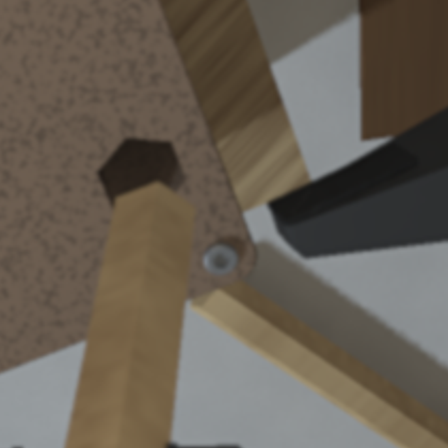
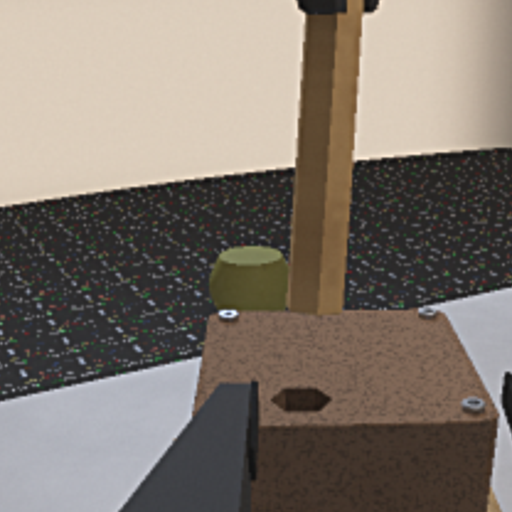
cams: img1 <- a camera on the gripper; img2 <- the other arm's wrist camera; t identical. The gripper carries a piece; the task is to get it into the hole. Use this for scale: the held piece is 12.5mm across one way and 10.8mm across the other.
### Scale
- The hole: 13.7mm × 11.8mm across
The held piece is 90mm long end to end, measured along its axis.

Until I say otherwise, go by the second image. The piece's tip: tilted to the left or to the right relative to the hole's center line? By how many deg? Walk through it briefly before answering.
Tip at x=313, y=310
50 mm back along its center line: x=330, y=66
If it were straight, that would be at x=315, y=64
The difference has a component of 16.0 px to the right
At about 5.13 px/mm, that's 16.0 / 5.13 = 3.1 mm
Its rear end leans asin(3.1 / 50) = 4° that way, so its tip points to the left
Answer: Left, 4 degrees
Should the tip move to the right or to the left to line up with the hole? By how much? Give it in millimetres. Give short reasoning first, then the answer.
Tip at x=313, y=310, hole at x=301, y=399
Gap along the axis ≈ 20.3 mm
Pushed straight in, it lands at x=313, y=399
Its miss has a component of 11.9 px to the right
Scale that way ≈ 4.64 px/mm
Offset = 11.9 / 4.64 = 2.6 mm
Answer: Left, 2.6 mm
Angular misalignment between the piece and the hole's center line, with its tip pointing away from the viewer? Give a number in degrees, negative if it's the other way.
-11
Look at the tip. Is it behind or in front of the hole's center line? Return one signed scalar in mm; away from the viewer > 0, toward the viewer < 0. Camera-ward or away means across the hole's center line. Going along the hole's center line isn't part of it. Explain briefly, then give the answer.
The second image: tip at x=313, y=310, hole at x=301, y=399
The first image: tip at x=153, y=221, hole at x=141, y=176
Let g be the gap along the axis, d the offset away from the second image's camera, and s the offset to the right in the second image
s ≈ 2.6 mm
In the second image it looks 18.2 mm out along the axis: 0.89 g + 0.45 d = 18.2
In the first image it looks -0.3 mm across the axis (right is positive): -1.0 d - 0.04 s = -0.3
Solving: g = 20.4 mm, d = 0.2 mm
Answer: +0.2
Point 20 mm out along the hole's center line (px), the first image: x=159, y=235
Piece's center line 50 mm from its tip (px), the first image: x=122, y=420
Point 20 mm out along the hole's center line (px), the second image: x=301, y=312
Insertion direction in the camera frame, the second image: [0.00, 0.92, 0.38]
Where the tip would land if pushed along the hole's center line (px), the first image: x=135, y=161
